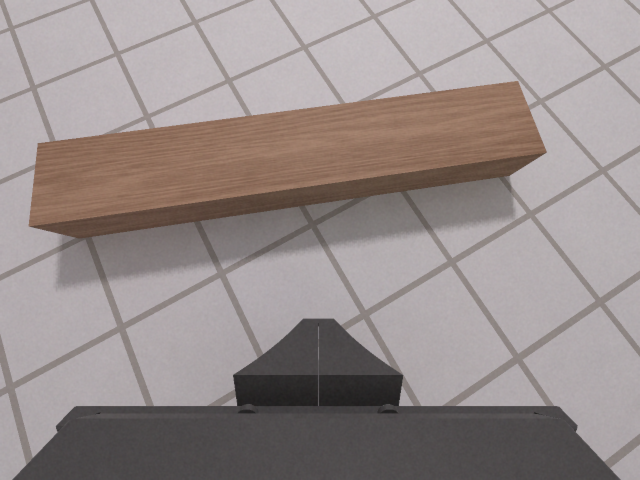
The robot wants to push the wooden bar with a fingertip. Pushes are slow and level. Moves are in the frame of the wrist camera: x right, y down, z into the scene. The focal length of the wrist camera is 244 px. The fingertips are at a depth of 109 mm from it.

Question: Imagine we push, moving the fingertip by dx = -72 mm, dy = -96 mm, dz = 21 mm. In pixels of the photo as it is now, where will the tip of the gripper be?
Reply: (183, 137)

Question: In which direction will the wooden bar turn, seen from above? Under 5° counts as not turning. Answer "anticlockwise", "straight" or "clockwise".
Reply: clockwise
